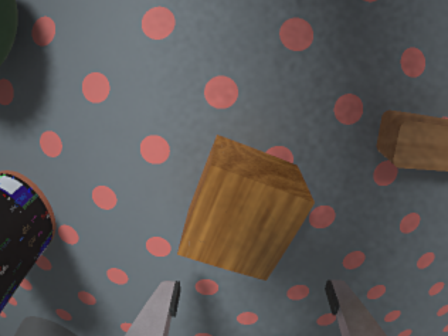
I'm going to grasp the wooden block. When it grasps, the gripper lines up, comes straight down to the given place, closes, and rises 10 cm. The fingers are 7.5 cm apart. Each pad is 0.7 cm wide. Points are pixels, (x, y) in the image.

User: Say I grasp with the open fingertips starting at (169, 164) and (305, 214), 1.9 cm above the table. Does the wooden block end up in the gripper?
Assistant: Yes.
